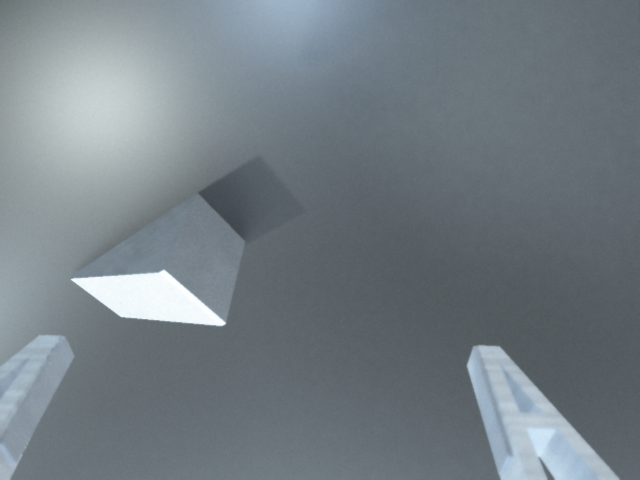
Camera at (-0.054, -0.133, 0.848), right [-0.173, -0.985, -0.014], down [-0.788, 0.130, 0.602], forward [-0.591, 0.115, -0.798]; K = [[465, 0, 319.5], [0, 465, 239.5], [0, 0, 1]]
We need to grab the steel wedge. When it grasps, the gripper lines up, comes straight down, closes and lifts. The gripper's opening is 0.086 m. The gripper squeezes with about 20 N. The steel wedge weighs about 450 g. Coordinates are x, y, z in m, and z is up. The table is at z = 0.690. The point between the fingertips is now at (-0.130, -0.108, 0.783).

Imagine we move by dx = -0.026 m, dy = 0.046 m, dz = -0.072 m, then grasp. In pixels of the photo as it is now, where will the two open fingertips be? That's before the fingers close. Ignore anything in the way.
(76, 254) and (300, 260)

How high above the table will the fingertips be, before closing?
0.021 m

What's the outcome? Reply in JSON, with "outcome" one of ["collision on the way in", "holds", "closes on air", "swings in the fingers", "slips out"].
{"outcome": "slips out"}

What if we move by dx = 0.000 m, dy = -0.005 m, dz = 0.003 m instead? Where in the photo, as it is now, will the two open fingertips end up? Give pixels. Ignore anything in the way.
(87, 355) and (499, 365)

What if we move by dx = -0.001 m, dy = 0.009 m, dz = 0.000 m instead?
(34, 351) and (428, 361)

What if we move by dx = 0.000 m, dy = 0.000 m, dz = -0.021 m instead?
(106, 281) and (449, 289)

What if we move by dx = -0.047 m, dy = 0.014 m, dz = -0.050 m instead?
(158, 328) and (394, 334)
